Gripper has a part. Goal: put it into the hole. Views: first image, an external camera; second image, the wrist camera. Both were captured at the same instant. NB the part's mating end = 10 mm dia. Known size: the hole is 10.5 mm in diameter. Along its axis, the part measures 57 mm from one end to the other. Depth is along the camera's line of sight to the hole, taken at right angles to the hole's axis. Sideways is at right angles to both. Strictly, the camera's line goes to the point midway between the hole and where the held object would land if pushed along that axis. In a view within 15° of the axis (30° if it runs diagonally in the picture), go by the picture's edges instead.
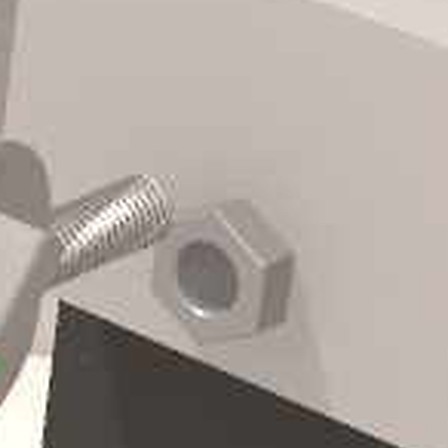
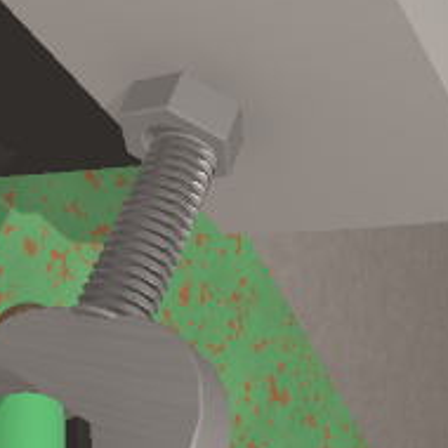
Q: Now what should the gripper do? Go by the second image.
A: Shift the part 1.9 mm left and 11.9 mm away from the camera. Then push it straight in.
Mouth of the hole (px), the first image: [205, 278]
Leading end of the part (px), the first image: [146, 208]
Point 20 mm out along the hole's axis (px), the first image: [118, 316]
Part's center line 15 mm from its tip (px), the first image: [79, 236]
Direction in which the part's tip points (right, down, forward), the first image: [0.73, -0.19, 0.65]
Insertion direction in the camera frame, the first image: [0.73, -0.18, 0.66]
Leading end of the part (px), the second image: [185, 151]
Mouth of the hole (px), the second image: [173, 147]
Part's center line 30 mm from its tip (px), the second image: [98, 345]
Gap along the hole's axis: 6.8 mm
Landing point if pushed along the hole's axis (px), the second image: [201, 113]
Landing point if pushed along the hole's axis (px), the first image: [175, 196]
